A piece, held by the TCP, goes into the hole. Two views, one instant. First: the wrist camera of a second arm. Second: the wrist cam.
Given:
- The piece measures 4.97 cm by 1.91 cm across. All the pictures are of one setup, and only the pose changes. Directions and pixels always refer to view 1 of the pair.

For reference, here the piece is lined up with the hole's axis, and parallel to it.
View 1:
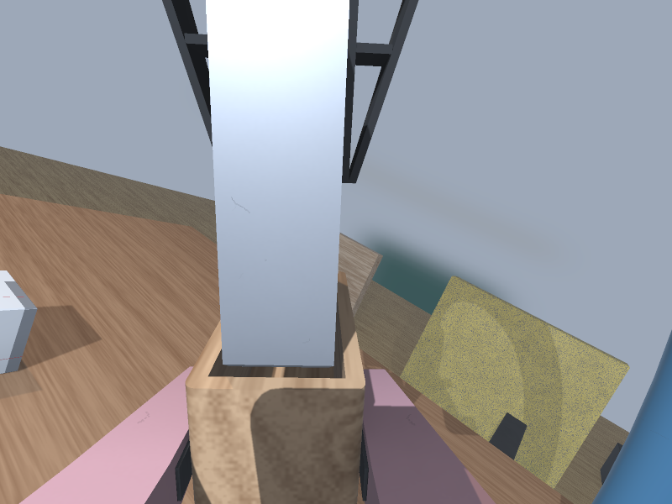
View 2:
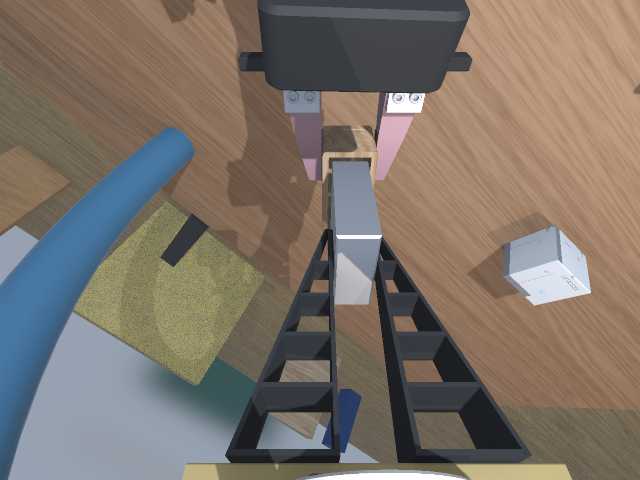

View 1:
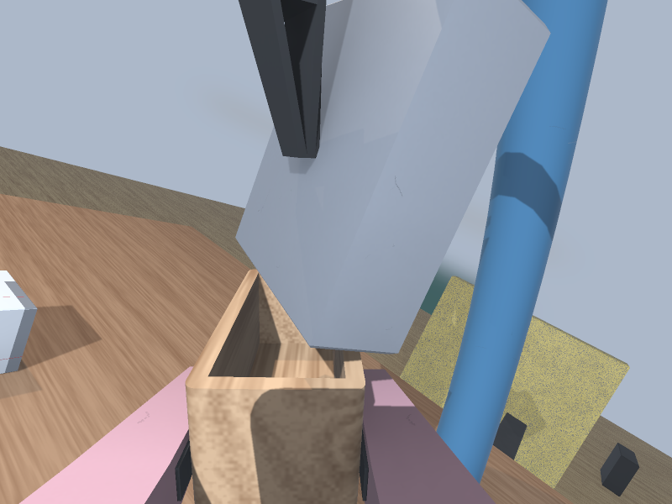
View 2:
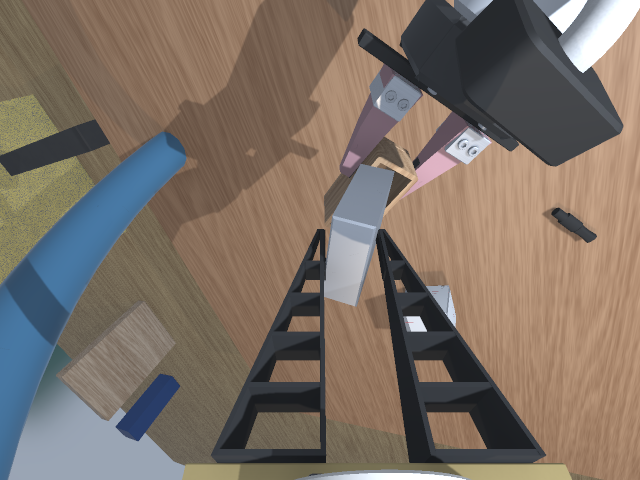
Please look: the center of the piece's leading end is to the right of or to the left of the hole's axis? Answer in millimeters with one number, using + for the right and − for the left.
2.5
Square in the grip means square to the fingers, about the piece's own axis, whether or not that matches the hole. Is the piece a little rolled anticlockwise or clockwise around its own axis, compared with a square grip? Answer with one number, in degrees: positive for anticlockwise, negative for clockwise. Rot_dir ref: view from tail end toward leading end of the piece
-6
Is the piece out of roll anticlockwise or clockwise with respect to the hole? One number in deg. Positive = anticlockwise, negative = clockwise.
26
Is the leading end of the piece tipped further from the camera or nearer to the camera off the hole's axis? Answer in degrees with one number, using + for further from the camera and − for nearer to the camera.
-1
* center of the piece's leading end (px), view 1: (300, 288)

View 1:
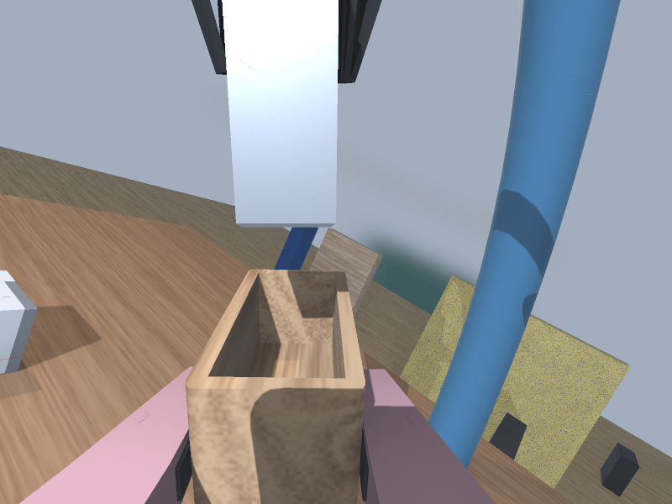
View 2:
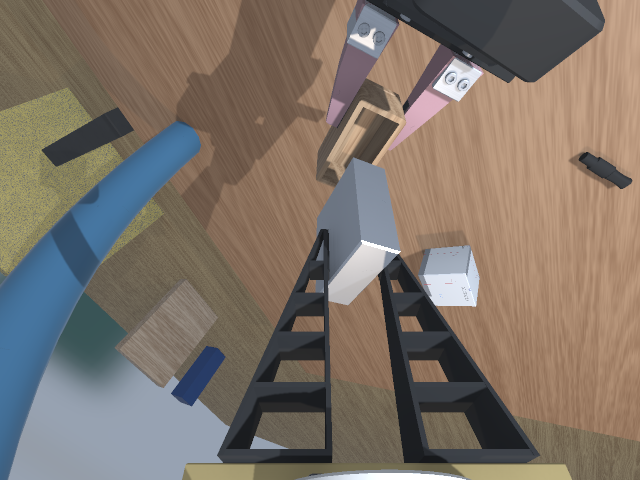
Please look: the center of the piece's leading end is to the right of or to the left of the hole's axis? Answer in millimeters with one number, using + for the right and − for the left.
0.4
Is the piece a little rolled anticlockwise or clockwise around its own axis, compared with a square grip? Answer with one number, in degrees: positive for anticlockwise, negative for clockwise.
-23
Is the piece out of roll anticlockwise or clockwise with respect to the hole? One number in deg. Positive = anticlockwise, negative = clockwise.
2
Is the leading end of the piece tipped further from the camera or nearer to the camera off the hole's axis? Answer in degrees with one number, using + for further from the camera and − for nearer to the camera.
0
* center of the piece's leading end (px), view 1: (292, 206)

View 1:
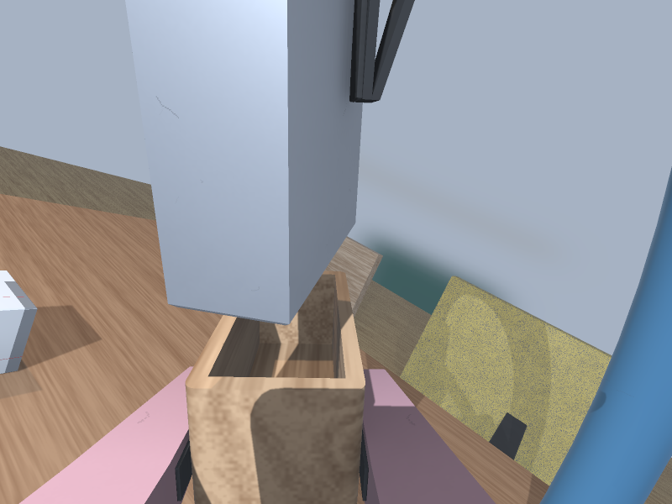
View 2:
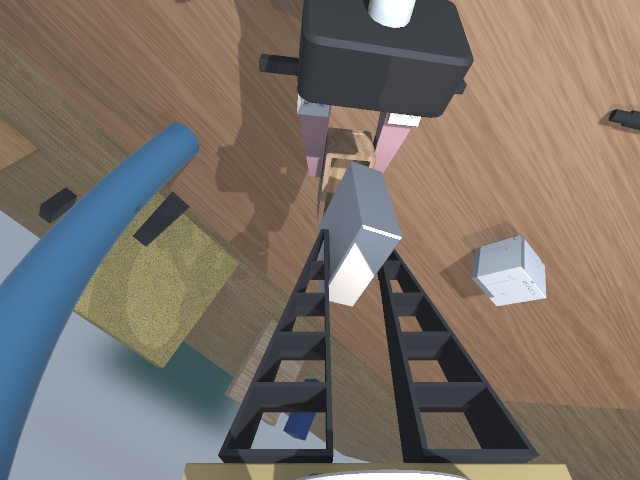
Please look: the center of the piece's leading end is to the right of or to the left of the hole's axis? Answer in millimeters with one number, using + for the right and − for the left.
-0.8
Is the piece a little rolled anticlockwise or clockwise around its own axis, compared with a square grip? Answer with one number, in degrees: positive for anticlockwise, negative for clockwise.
-21
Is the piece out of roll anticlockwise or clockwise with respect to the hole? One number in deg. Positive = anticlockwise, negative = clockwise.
-15
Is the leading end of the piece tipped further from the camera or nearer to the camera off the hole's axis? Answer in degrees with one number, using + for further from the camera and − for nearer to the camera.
6
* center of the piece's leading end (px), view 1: (286, 257)

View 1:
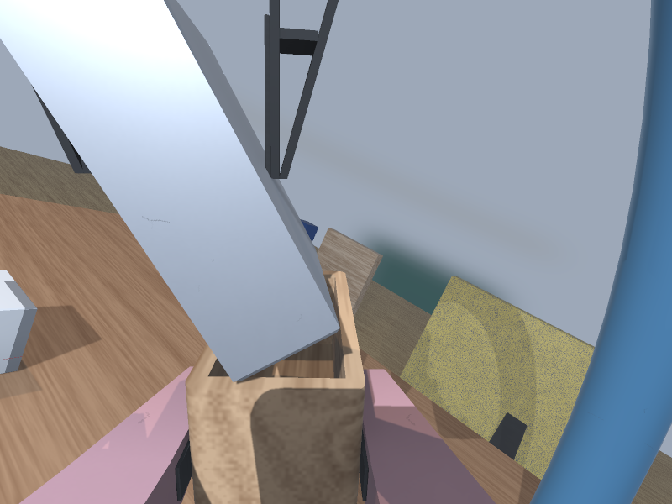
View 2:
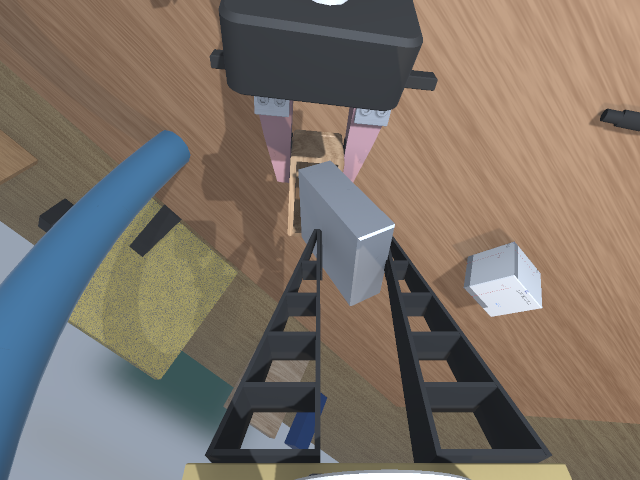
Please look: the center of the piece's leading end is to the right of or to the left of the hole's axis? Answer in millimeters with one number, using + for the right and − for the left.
-0.5
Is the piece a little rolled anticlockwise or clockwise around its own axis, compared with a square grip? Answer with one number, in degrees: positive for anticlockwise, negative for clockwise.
0
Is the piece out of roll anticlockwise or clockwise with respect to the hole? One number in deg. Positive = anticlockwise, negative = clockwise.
6
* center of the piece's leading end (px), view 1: (287, 300)

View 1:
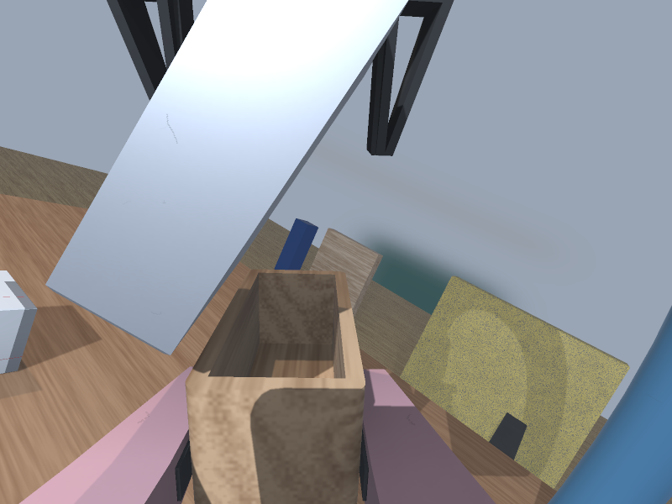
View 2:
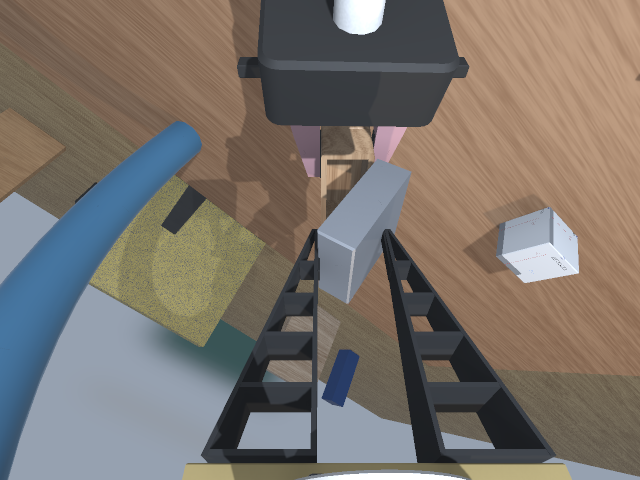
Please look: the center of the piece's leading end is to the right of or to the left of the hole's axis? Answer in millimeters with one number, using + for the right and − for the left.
-24.7
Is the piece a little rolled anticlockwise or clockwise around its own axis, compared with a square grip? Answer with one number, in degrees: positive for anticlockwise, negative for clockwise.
1
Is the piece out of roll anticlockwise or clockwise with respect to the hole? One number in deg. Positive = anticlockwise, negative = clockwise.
0
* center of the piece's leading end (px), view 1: (171, 273)
